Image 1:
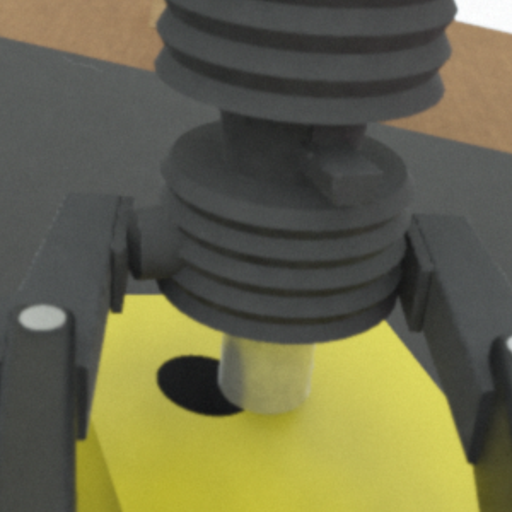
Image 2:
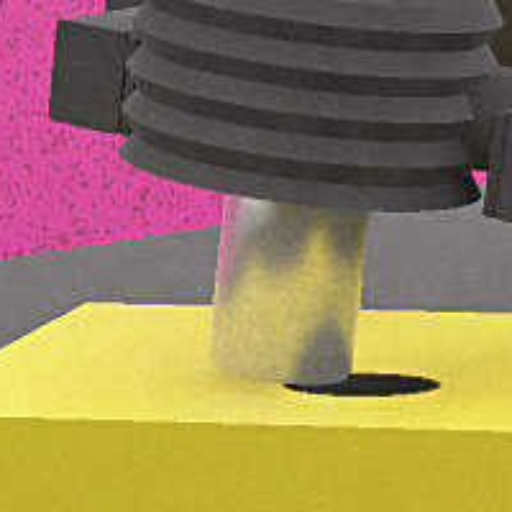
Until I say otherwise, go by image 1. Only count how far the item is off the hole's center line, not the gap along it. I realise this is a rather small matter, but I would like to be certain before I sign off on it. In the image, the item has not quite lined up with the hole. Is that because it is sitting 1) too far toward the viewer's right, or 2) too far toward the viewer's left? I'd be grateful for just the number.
1
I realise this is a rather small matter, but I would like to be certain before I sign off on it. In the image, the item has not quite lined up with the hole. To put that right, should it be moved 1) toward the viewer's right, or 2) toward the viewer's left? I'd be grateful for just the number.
2
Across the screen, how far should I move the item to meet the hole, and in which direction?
8.2 mm to the left
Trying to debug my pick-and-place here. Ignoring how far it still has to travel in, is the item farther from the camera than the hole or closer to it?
Farther
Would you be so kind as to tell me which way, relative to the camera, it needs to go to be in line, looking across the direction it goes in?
Toward the camera
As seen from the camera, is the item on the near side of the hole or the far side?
far
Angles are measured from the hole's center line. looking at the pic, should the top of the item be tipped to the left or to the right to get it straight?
right
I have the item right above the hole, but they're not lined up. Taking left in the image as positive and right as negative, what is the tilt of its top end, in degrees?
8°
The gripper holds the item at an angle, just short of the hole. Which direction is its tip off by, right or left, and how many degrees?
Right, 8 degrees
